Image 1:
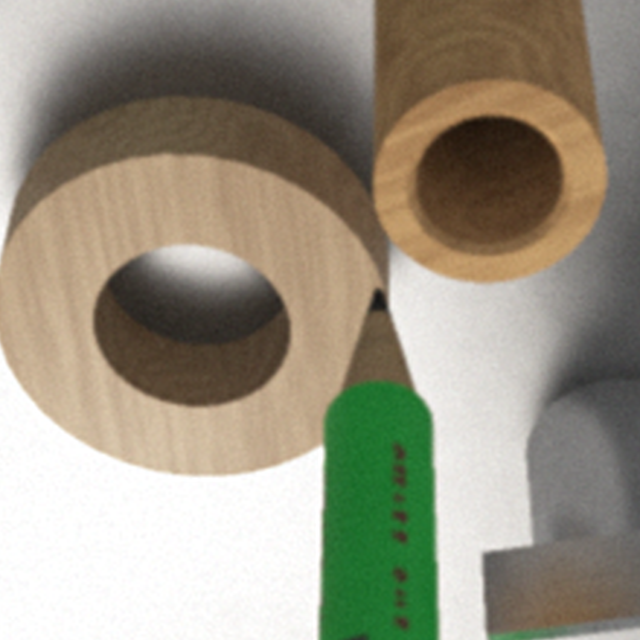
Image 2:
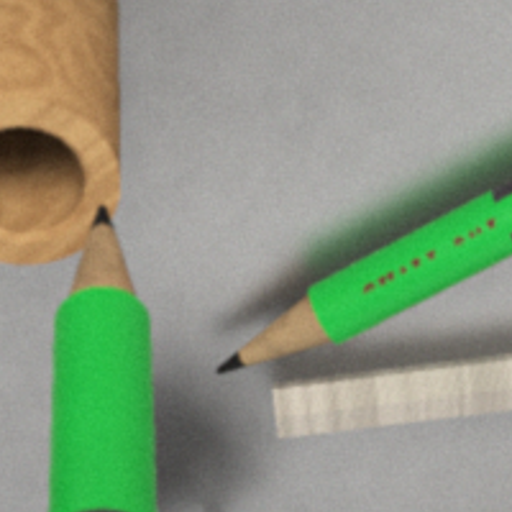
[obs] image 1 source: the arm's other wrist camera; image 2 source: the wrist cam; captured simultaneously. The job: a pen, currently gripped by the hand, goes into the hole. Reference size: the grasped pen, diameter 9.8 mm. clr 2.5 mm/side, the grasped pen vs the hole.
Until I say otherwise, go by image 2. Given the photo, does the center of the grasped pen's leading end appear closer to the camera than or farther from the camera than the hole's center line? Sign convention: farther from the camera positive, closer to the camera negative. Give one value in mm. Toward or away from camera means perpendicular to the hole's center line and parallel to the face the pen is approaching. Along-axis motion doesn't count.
-6.9
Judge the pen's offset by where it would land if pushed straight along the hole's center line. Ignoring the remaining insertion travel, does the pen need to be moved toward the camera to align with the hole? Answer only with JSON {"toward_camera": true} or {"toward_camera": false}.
{"toward_camera": false}
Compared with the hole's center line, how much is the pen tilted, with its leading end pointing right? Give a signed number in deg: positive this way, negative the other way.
0
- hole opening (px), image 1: (489,186)
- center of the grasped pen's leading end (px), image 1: (378,292)
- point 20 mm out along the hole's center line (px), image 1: (498,309)
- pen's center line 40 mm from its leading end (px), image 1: (378,588)
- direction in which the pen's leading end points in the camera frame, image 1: [0.00, -0.74, 0.67]
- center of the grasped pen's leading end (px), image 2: (102,208)
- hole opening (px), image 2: (22,185)
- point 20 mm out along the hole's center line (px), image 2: (16,295)
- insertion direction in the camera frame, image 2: [0.00, -0.74, 0.67]
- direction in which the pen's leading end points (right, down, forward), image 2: [0.00, -0.74, 0.67]
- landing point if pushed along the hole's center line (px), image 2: (102,138)
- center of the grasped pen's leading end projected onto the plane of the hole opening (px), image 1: (378,212)
